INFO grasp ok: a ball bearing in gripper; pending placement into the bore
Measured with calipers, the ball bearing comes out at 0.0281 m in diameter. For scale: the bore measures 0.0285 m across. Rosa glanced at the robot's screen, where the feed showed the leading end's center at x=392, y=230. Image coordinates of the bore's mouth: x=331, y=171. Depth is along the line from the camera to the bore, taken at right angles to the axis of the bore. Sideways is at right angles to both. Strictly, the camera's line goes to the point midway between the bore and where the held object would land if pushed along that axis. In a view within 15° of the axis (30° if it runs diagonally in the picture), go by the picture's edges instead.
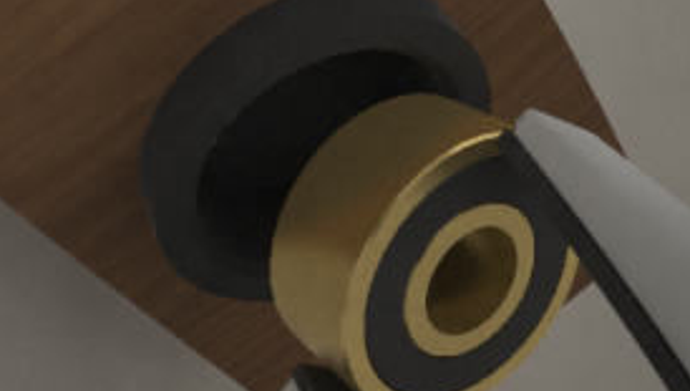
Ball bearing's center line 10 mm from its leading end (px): x=448, y=266
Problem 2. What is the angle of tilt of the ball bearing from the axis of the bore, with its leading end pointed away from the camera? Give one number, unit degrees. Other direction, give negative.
15
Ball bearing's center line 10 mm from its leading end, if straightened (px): x=432, y=300
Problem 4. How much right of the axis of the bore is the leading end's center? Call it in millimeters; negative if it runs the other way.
2.4
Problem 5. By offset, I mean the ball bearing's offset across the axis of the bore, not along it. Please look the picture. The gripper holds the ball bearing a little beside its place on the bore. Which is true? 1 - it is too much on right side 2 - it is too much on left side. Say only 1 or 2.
1
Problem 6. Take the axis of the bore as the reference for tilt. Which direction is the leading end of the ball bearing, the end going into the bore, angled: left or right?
left
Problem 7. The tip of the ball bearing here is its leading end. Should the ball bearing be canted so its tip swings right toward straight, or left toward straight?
Right
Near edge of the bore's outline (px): x=281, y=89
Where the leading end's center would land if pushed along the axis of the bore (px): x=364, y=182
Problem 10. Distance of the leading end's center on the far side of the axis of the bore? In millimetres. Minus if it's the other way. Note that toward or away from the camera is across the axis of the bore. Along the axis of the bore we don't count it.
4.6
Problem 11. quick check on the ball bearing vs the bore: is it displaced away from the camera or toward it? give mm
away from the camera, 4.6 mm
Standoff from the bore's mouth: 7.3 mm
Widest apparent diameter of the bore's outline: 280 px
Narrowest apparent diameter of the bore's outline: 176 px
